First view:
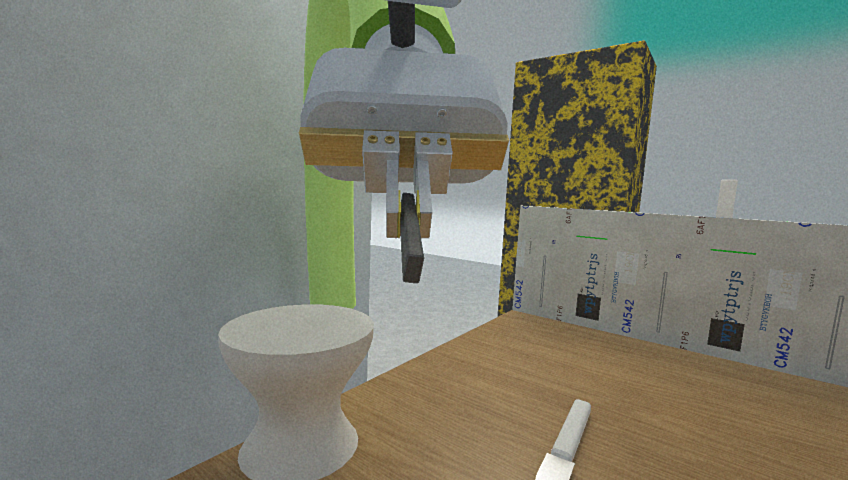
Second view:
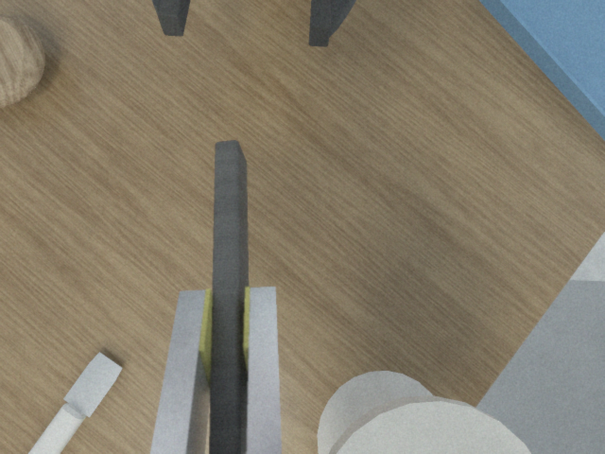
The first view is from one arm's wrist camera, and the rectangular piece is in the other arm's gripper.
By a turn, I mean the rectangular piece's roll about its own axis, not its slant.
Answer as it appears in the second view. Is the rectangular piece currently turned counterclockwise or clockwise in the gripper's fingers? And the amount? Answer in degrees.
counterclockwise, 8°
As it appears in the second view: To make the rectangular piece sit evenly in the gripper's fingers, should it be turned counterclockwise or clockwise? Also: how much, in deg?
clockwise, 8°
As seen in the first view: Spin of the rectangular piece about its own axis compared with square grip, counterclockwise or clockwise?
clockwise
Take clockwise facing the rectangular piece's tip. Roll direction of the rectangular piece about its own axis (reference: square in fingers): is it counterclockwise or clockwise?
clockwise
